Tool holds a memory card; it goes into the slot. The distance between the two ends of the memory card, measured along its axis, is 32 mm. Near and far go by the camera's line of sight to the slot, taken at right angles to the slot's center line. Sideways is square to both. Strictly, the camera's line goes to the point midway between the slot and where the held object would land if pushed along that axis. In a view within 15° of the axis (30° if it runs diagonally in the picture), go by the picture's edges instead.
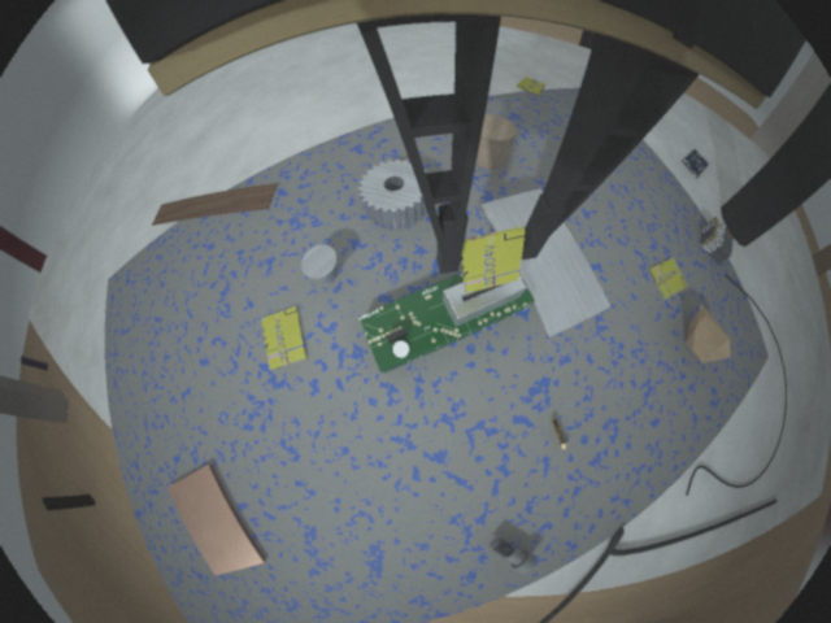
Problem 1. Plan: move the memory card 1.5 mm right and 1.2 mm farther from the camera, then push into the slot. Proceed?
No. That move goes the wrong way. Tilt the memory card's top 13° right and 6° closer to the camera, pivoting on its leading end. Turn it 13° counterclockwise, as seen from its top. Move the memory card 1.5 mm left and 1.2 mm farther from the camera. Then push it straight in.
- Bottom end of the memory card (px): [491, 285]
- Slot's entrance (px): [486, 288]
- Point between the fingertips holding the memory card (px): [488, 257]
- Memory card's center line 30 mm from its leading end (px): [492, 238]
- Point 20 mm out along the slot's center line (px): [494, 270]
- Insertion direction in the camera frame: [0.05, 0.30, 0.95]
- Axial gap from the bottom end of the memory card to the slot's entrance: 8.7 mm
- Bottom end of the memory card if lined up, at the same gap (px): [489, 281]
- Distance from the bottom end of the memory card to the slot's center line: 1.9 mm
